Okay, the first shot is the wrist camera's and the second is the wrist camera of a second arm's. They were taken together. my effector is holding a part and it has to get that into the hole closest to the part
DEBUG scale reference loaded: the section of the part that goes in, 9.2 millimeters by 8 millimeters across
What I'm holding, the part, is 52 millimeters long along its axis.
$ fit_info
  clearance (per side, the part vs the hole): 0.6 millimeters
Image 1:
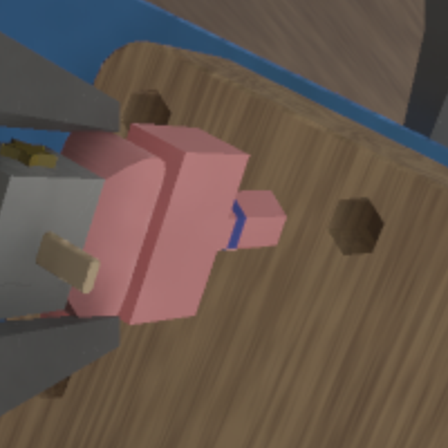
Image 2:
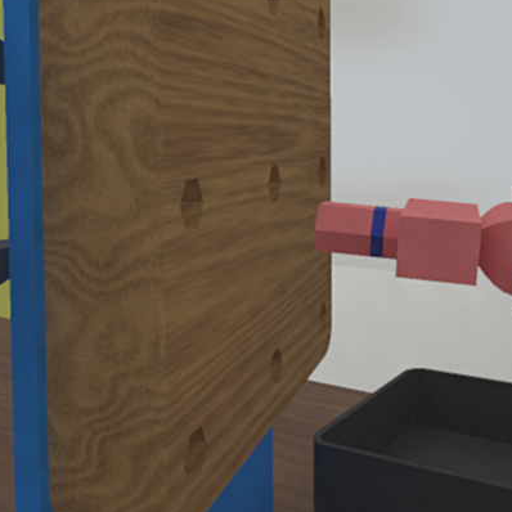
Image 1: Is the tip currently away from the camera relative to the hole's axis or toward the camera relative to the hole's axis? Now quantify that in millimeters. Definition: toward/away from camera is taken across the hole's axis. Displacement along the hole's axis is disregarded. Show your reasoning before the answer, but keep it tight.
Image 1: tip at (262, 219), hole at (355, 226)
Image 2: tip at (319, 225), hole at (192, 204)
Let g be the gap along the axis, d the offset away from image 1's camera, and s the offset downward in image 1
s ≈ -1.3 mm
In image 1 it looks 13.6 mm out along the axis: 0.47 g + 0.88 d + 0.01 s = 13.6
In image 2 it looks 21.7 mm out along the axis: 0.92 g + 0.21 d + 0.33 s = 21.7
Solving: g = 23.4 mm, d = 3.0 mm
So: 3.0 mm away

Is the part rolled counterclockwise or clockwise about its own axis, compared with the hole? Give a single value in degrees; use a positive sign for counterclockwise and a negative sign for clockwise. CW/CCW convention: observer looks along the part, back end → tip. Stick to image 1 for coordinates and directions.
1

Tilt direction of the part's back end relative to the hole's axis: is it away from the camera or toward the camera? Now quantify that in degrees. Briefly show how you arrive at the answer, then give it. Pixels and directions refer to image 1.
If it were straight, the part would be seen about 32° from end-on
It's seen about 38° from end-on
Its back end leans 38 - 32 = 6° away from the camera, so its tip points toward the camera
So: 6° away

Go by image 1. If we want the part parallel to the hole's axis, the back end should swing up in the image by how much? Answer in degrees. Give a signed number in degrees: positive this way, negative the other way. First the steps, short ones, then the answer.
Tip at (262, 219)
30 mm back along its center line: (110, 225)
If it were straight, that would be at (129, 220)
The difference has a component of 4.1 px down in the image
At about 8.04 px/mm, that's 4.1 / 8.04 = 0.5 mm
Its back end leans asin(0.5 / 30) = 1° that way, so its tip points up in the image
So: 1

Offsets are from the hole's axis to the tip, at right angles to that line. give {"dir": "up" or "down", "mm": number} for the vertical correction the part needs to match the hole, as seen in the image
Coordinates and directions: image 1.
{"dir": "down", "mm": 1.3}

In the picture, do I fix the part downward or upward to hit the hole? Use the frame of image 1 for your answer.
Fix it downward in the picture.
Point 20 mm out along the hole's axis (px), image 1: (291, 227)
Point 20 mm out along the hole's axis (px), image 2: (300, 207)
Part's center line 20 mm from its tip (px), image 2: (436, 237)
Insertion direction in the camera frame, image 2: [-0.97, 0.00, 0.24]
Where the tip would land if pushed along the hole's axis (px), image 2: (192, 222)
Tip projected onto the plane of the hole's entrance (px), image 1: (339, 218)
